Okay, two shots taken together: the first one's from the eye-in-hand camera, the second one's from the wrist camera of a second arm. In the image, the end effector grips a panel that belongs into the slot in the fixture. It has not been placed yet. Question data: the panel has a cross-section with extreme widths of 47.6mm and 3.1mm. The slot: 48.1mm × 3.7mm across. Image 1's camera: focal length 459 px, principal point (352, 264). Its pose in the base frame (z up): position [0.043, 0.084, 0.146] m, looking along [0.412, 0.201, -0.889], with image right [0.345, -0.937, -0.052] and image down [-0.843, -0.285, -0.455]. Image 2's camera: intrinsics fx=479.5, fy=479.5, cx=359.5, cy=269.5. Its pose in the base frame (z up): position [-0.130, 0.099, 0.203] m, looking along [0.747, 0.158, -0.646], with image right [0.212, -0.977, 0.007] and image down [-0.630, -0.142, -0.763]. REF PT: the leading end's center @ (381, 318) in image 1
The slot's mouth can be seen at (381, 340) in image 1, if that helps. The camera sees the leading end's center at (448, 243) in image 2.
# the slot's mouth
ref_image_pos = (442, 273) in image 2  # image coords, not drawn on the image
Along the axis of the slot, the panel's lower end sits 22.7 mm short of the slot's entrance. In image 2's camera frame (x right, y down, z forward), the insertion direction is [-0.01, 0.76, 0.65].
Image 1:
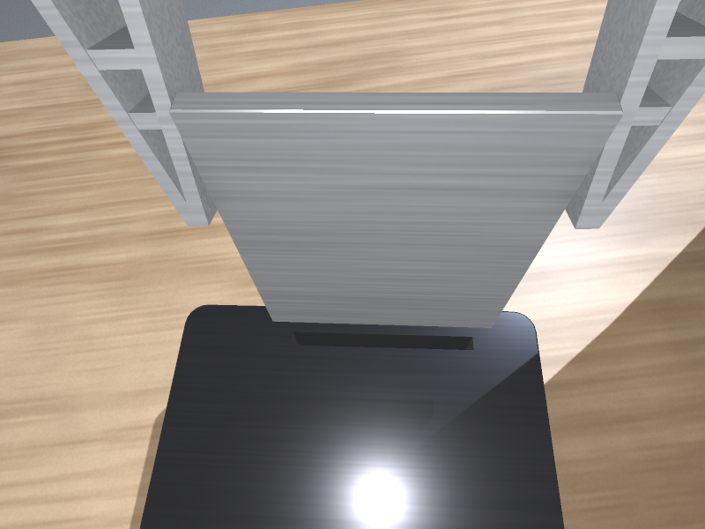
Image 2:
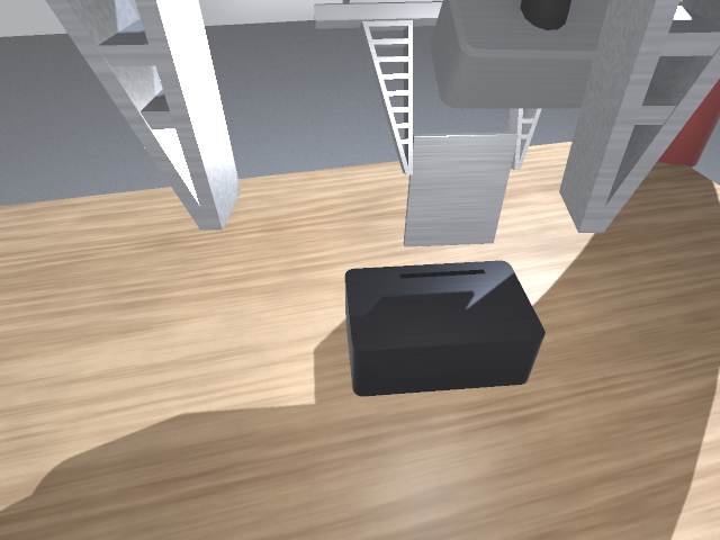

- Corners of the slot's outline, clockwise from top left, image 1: (292, 331), (472, 336), (473, 350), (291, 345)
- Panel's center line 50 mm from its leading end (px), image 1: (387, 164)
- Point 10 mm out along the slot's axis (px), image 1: (381, 328)
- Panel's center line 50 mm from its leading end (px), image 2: (462, 154)
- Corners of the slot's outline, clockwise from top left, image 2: (399, 274), (483, 269), (485, 273), (400, 278)
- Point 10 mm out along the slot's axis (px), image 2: (444, 260)
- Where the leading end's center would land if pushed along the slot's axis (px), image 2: (443, 276)
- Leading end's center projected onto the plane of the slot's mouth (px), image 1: (380, 348)
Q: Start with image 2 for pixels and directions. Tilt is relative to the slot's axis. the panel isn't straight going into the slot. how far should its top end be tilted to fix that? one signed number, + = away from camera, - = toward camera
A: -2°
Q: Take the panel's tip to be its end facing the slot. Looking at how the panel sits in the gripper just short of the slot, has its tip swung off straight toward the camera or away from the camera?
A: Its tip has swung 2° toward the camera.
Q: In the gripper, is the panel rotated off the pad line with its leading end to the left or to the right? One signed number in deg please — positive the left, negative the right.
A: 1
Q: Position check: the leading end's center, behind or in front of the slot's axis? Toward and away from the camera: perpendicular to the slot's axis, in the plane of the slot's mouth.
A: In front
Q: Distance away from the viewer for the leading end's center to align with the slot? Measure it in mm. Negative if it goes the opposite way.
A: 2
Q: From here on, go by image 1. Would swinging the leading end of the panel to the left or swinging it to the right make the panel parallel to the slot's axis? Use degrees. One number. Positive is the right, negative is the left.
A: 1
